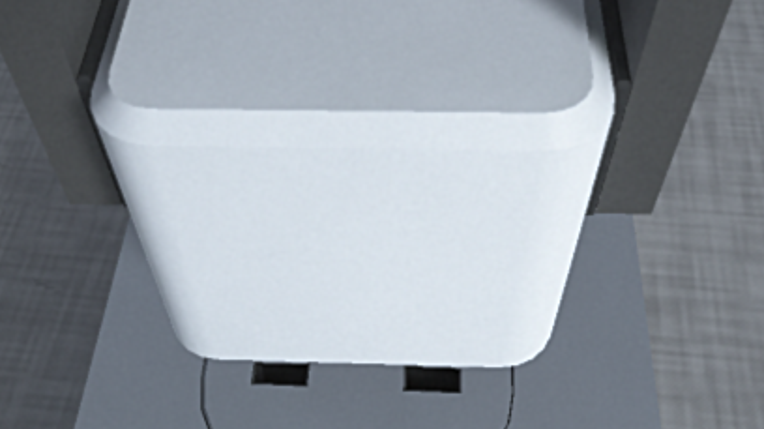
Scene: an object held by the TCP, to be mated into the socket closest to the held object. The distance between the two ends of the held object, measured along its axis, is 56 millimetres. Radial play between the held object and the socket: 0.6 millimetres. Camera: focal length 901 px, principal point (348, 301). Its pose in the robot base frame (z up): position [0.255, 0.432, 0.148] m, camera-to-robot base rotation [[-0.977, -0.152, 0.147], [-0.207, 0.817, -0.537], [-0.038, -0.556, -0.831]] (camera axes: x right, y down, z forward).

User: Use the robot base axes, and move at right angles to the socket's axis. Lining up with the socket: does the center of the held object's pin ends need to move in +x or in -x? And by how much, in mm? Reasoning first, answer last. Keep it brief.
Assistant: Move right ≈ -1.4 mm, along [-0.97, -0.24, 0.00]
Move away from the camera ≈ 0.9 mm, along [0.24, -0.97, 0.00]
x: -1.4 × -0.97 + 0.9 × 0.24 = 1.6 mm
Answer: 1.6 mm +x
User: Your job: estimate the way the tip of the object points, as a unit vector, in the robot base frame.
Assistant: [0.00, 0.00, -1.00]
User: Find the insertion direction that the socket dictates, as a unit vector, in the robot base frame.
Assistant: [0.00, 0.00, -1.00]
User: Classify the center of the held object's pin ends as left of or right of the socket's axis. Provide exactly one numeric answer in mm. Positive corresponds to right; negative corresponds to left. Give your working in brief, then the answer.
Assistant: Tip at (365, 354), socket at (356, 370)
Gap along the axis ≈ 6.1 mm
Pushed straight in, it lands at (366, 375)
Its miss has a component of 9.9 px right
Scale that way ≈ 6.91 px/mm
Offset = 9.9 / 6.91 = 1.4 mm
Answer: +1.4
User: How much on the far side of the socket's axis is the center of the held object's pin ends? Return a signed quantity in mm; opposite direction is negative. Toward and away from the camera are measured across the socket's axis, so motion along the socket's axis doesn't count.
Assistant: -0.9
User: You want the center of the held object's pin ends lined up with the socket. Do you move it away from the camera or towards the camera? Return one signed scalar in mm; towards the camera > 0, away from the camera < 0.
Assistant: -0.9
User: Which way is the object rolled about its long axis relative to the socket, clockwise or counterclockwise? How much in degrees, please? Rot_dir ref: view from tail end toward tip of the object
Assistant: 1° counterclockwise
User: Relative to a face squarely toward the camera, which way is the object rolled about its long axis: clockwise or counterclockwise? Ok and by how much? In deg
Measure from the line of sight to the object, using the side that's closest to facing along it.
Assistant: 5° clockwise
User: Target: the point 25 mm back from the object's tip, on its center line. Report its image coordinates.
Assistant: (360, 244)
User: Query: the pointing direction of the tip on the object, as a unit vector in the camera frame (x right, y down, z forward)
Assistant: [0.04, 0.56, 0.83]
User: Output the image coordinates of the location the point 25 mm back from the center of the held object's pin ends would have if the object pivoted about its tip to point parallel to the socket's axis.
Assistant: (360, 244)
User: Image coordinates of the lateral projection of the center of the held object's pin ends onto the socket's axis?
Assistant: (355, 349)
